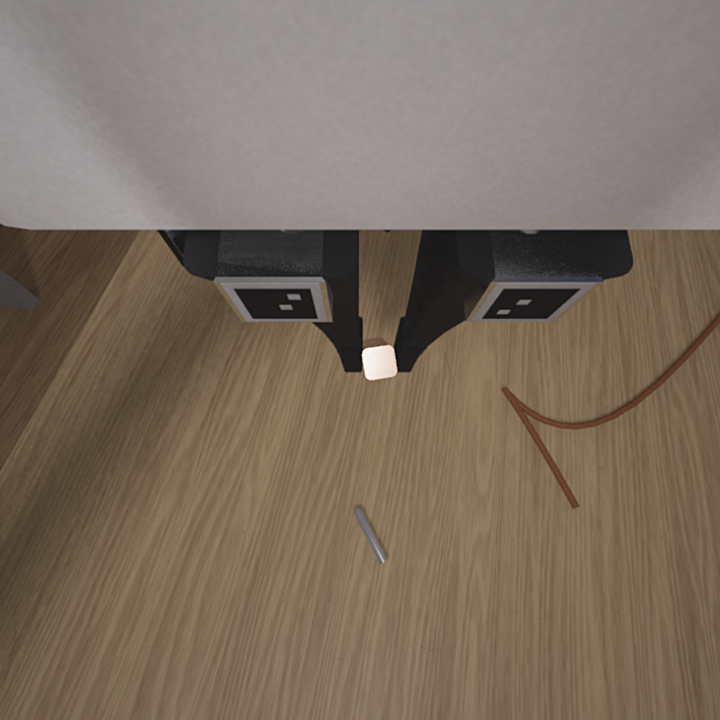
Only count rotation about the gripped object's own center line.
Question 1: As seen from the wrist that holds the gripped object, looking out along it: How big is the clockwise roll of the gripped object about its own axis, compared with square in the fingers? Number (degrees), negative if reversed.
-9

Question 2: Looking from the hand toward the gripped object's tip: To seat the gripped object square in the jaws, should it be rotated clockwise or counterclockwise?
clockwise

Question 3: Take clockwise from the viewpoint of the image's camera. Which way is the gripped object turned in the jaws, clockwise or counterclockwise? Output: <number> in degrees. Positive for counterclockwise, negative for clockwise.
+9

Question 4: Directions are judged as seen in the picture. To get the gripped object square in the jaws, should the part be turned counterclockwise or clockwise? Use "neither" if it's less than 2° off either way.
clockwise

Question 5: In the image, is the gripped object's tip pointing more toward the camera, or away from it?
away
